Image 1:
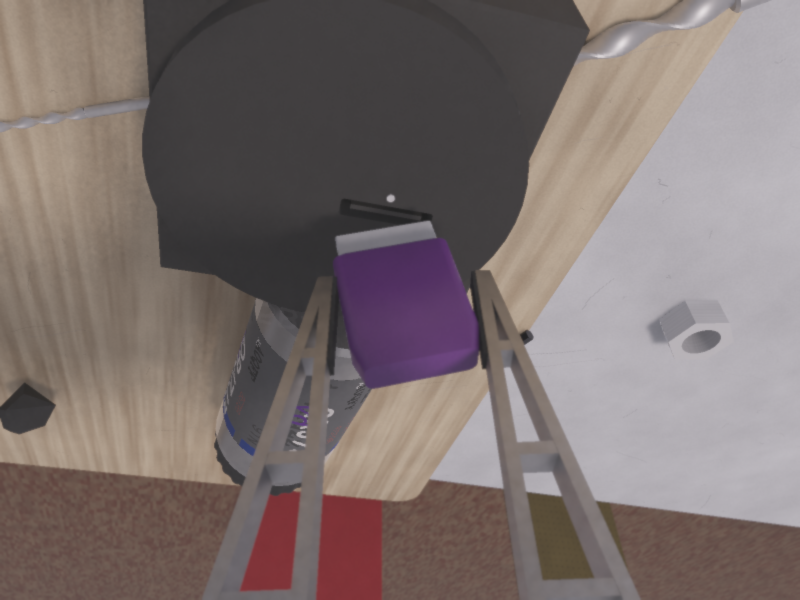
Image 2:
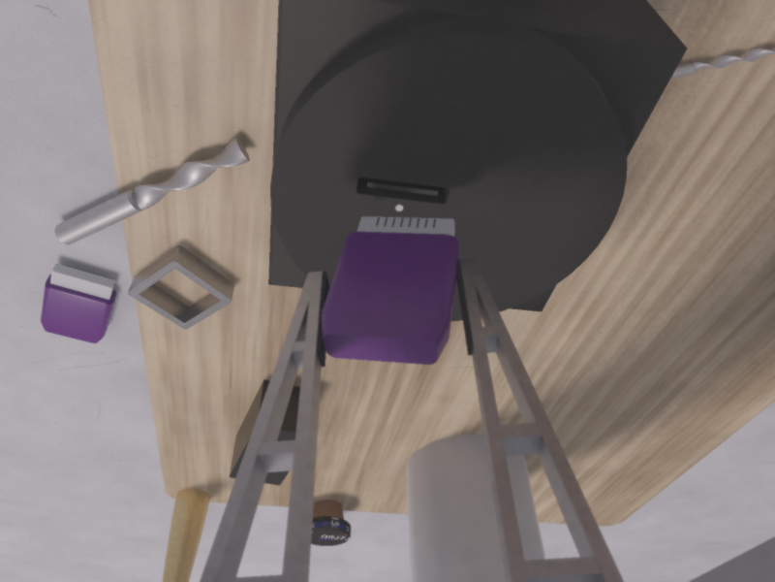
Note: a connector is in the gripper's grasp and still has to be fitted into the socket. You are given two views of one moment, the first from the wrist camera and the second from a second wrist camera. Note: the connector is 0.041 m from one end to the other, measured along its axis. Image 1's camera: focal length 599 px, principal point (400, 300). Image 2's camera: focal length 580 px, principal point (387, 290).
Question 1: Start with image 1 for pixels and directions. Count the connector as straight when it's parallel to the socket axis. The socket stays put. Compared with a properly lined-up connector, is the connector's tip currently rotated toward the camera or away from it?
The tip is rotated 2° toward the camera.

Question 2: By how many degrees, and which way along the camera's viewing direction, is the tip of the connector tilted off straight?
2° toward the camera

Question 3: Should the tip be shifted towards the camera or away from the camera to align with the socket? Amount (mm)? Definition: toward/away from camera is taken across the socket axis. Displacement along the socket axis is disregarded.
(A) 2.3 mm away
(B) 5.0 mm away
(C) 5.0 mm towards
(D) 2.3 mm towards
A

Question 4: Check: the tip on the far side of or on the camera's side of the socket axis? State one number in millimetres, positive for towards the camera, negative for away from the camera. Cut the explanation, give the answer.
2.3

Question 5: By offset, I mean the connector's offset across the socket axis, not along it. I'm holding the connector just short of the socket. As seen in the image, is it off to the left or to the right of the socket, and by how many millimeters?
To the left, 0.7 mm

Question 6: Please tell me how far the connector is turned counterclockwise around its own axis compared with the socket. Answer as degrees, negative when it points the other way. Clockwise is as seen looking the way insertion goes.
16

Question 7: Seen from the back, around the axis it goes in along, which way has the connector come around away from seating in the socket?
Counterclockwise

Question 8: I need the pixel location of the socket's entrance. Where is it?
(386, 214)

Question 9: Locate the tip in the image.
(383, 234)

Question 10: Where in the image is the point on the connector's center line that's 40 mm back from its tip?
(421, 365)

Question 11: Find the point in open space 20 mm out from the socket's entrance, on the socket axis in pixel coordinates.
(386, 267)

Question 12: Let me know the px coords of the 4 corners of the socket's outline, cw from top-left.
(341, 197), (433, 214), (428, 229), (338, 214)

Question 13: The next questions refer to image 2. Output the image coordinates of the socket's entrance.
(403, 190)

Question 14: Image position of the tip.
(407, 224)

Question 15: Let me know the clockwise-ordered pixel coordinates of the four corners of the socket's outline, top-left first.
(358, 176), (450, 188), (445, 204), (355, 193)

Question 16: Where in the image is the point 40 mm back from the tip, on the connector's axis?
(380, 346)

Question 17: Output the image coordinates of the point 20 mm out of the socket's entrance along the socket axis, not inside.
(406, 241)

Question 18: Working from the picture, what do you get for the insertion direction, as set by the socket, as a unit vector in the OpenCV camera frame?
[-0.02, -0.73, 0.68]

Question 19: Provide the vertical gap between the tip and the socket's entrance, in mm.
10.8 mm

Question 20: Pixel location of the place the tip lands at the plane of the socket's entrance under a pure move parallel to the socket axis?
(405, 197)

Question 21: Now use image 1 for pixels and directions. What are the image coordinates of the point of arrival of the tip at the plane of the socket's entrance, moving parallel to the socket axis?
(383, 207)

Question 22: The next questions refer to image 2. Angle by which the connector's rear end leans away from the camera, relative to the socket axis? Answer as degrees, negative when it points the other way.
-2

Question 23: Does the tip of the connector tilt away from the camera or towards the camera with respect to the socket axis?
Away

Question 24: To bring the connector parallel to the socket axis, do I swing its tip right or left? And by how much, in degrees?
Left, 11°

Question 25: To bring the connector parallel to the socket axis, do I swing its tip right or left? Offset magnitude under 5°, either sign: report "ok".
Left
